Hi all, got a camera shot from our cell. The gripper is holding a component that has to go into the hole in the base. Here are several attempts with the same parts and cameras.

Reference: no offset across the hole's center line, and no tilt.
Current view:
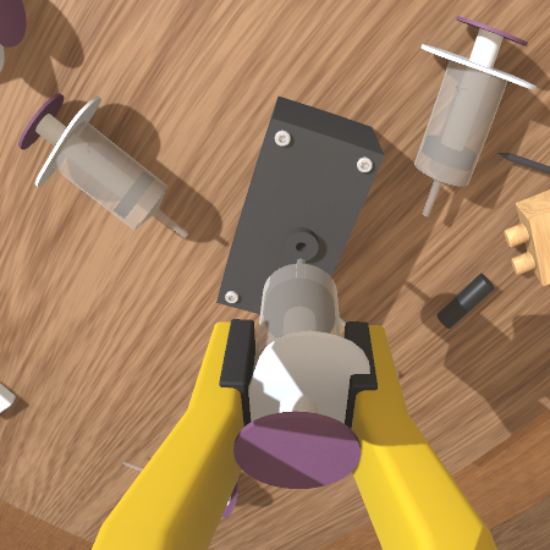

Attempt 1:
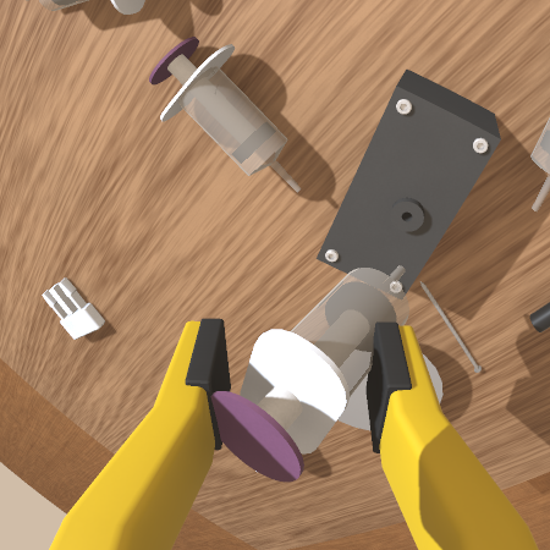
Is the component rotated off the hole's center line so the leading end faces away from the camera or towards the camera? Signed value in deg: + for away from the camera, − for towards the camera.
-3
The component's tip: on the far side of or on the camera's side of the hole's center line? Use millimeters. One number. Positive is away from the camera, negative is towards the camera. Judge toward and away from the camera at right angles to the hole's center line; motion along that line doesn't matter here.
+7.5
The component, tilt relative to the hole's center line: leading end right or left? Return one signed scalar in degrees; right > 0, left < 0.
+17

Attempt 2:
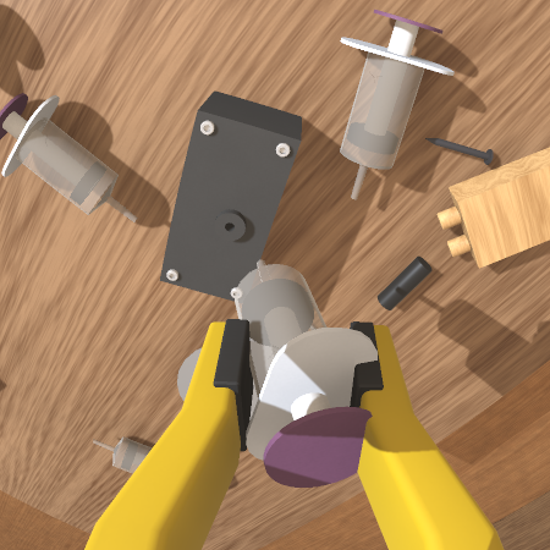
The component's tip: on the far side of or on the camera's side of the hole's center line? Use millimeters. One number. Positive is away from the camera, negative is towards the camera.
-4.7
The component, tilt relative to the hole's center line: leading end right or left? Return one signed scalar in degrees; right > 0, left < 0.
-14

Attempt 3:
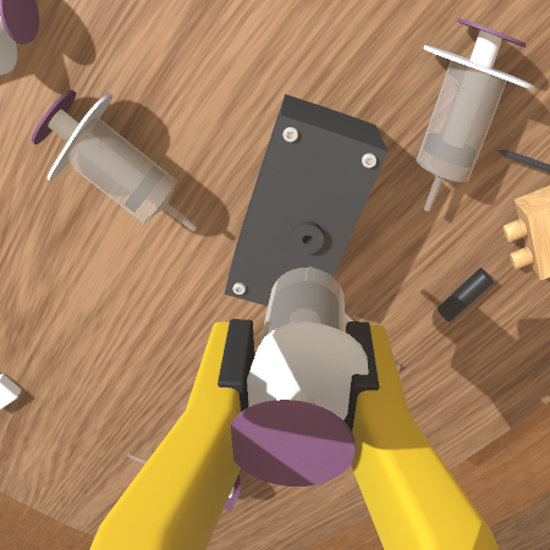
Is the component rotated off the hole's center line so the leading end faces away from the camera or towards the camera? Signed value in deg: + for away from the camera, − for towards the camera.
+4
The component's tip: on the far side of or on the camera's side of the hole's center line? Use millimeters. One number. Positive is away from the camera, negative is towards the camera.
+2.5
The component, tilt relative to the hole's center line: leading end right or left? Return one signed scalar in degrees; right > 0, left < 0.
+3

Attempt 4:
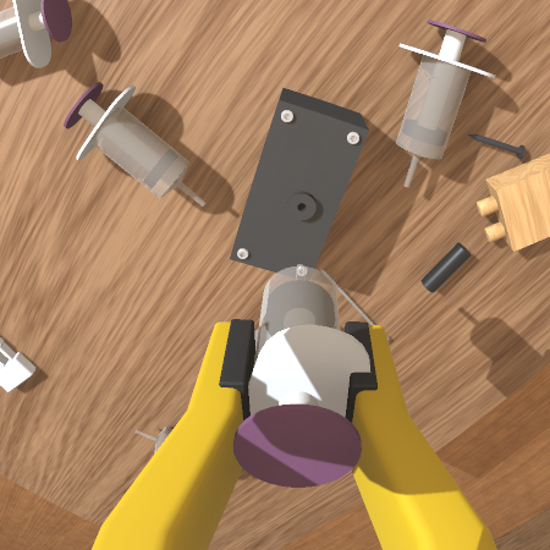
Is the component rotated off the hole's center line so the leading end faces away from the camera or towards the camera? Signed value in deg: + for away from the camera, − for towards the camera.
0
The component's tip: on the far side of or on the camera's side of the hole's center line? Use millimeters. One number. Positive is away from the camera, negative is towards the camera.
+1.2
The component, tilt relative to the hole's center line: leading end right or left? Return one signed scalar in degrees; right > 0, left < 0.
0

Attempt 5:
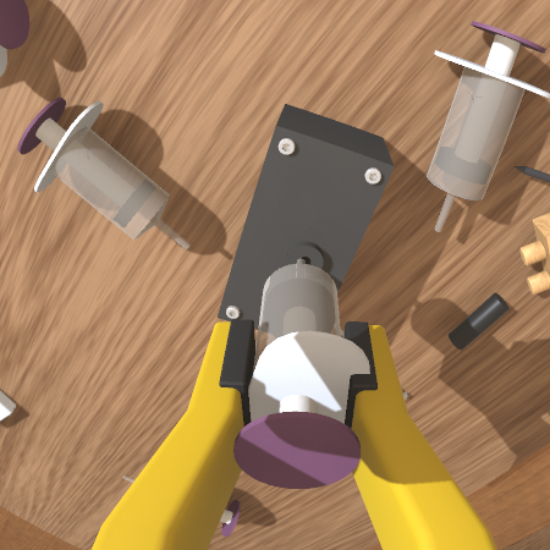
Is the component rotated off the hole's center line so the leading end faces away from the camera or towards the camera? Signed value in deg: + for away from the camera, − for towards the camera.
-2
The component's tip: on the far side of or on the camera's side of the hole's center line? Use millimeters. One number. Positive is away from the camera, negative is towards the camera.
+0.2
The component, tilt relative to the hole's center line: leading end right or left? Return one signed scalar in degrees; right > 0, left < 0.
-2

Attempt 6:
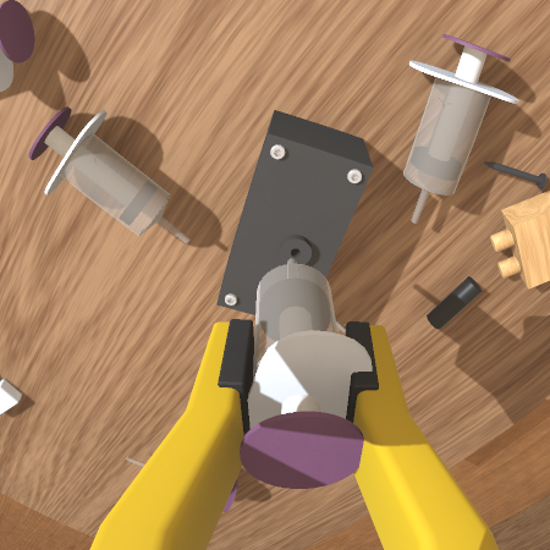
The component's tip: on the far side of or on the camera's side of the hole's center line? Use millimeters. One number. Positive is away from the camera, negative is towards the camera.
-8.2
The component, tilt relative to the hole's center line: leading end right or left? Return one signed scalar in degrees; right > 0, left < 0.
-3

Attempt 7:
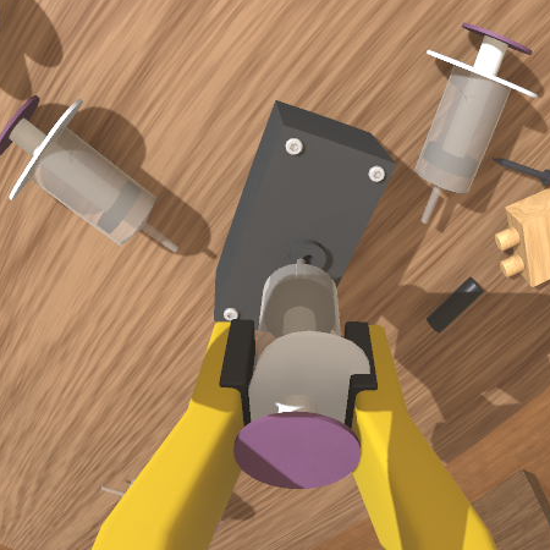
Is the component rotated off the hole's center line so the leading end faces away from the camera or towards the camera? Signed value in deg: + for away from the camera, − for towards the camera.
+2
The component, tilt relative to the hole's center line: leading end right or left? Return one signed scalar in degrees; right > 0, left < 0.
+7
